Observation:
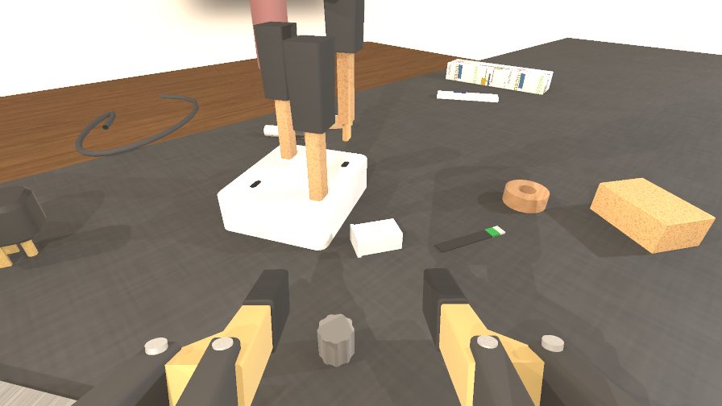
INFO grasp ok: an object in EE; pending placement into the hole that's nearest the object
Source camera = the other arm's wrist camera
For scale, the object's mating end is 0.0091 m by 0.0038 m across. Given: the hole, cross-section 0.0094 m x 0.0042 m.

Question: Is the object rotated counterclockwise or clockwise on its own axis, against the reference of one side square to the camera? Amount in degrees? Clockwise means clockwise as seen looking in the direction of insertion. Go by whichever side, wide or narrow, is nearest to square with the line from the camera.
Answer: Unclear from this view: somewhere between 26 degrees clockwise and 8 degrees counterclockwise. I'd look again from closer, or from another side.
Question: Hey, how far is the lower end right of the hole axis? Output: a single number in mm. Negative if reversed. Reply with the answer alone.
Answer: 1
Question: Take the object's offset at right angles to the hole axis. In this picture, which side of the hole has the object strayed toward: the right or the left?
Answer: It has strayed toward the right.
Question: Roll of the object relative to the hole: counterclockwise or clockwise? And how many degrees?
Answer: Hard to tell from this view: somewhere between 13 degrees clockwise and 21 degrees counterclockwise. I'd look again from closer, or from another side.
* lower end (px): [346, 138]
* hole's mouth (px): [345, 164]
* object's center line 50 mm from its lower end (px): [345, 58]
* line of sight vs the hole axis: 64 degrees
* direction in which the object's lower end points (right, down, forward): [-0.01, 0.85, 0.53]
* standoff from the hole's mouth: 19 mm
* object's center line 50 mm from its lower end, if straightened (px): [345, 58]
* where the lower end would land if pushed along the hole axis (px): [347, 164]
